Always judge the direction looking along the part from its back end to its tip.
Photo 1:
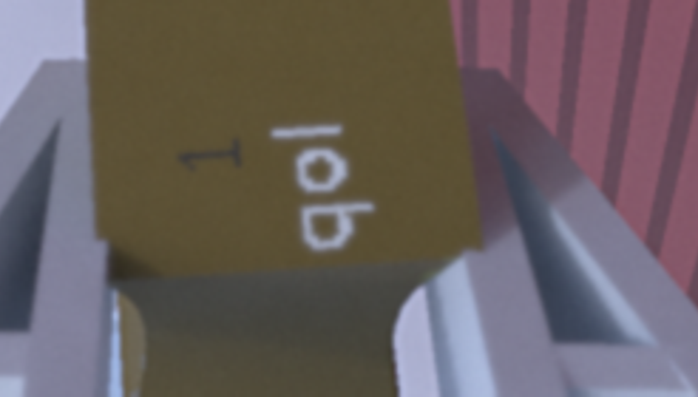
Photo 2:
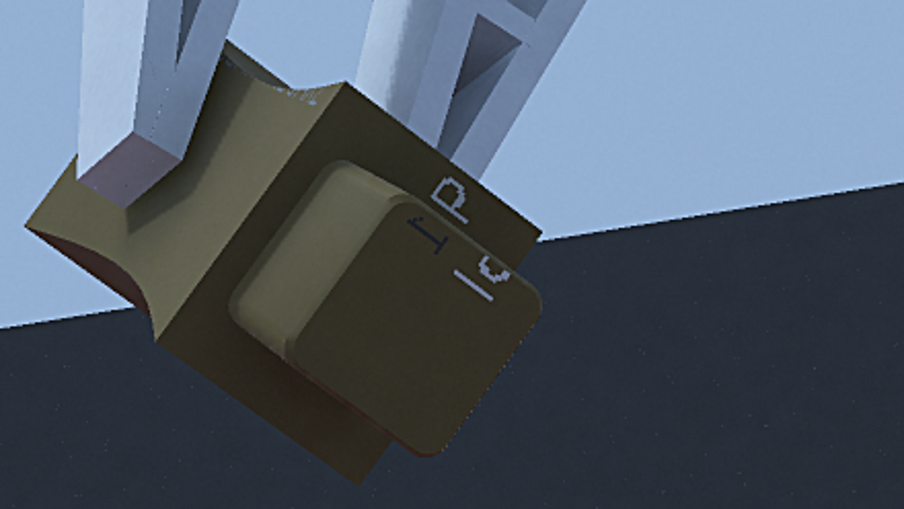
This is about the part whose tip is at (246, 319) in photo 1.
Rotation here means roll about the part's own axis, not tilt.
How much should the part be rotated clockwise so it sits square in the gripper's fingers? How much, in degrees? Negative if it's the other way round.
+5
